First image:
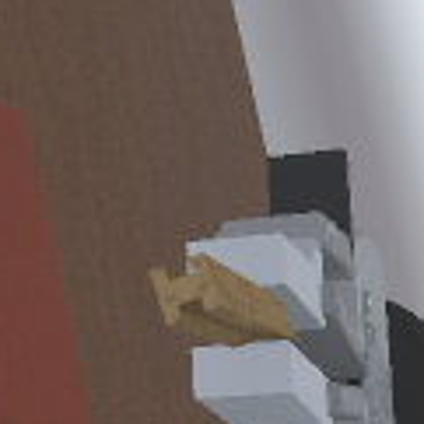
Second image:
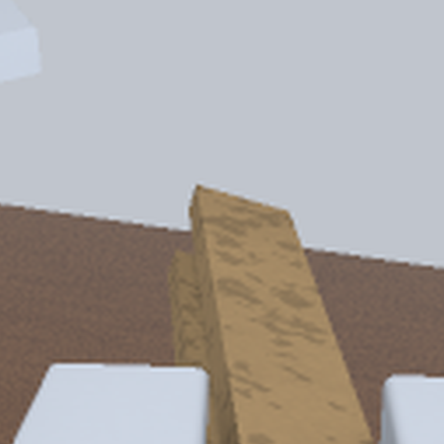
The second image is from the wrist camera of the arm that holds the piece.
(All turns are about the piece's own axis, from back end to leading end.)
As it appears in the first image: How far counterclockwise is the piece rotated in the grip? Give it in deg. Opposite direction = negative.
15
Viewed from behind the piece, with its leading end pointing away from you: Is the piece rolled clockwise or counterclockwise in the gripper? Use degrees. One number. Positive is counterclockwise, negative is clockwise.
-15
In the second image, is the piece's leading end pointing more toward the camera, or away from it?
away
